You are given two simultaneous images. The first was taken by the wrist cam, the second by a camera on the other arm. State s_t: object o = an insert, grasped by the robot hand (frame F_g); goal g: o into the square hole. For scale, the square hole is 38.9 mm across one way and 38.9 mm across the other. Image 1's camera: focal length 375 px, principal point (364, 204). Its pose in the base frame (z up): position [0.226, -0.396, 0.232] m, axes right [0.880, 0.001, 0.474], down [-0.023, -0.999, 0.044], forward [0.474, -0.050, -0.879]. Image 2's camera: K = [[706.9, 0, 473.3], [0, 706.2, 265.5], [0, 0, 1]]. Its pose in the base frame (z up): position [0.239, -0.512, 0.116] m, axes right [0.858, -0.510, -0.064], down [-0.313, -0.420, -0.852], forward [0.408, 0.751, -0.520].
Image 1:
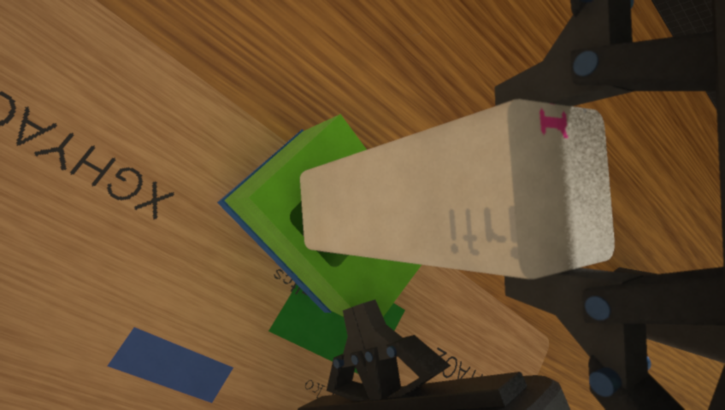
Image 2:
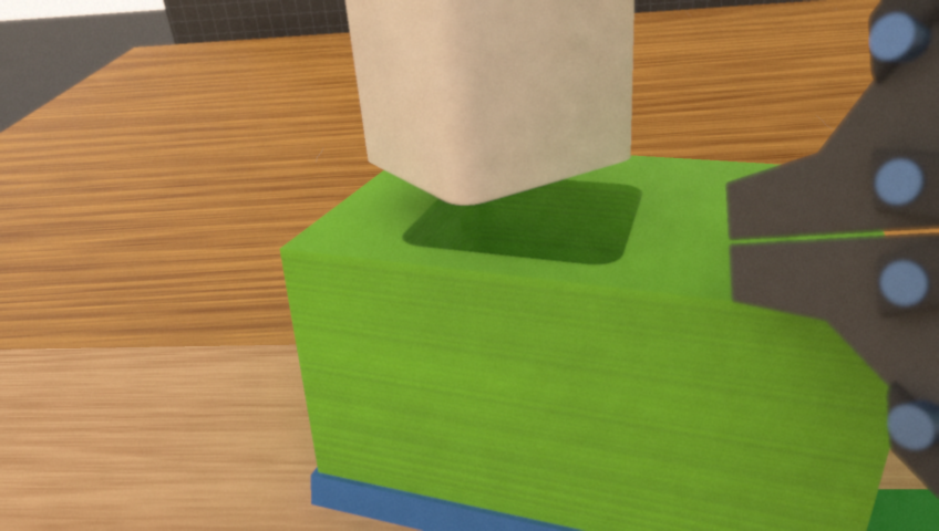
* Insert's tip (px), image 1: (338, 208)
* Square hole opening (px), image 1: (336, 217)
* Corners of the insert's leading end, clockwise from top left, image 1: (299, 170), (367, 169), (373, 242), (305, 250)
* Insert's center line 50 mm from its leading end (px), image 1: (398, 202)
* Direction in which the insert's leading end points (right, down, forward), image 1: [-0.51, 0.05, 0.86]
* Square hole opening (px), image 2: (529, 212)
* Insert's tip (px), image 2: (494, 157)
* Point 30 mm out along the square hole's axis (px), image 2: (529, 48)
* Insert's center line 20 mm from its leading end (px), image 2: (487, 45)
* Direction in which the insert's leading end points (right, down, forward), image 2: [0.07, 0.90, 0.43]
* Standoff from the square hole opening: 10.3 mm
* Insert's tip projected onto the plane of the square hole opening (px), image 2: (495, 209)
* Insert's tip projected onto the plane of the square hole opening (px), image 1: (328, 208)

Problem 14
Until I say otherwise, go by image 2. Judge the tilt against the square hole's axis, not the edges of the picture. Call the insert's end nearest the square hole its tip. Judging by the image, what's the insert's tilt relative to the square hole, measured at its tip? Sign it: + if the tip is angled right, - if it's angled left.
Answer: 2°

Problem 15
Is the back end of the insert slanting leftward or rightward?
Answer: It slants leftward.

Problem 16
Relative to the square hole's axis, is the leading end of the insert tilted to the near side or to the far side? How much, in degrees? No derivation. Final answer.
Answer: Near side, 1°

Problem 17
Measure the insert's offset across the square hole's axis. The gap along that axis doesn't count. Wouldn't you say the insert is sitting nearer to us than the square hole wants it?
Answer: No

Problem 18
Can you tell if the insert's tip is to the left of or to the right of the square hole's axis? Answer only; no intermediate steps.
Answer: Left

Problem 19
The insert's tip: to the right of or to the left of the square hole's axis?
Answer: Left

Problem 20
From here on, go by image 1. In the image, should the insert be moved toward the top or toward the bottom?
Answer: Bottom

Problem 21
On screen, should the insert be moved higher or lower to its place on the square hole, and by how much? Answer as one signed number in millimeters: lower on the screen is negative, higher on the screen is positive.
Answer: -4.9 mm

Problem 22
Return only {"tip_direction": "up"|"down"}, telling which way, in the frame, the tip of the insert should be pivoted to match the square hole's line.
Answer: {"tip_direction": "up"}

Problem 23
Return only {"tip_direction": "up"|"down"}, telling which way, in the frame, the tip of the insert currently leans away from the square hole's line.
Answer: {"tip_direction": "down"}
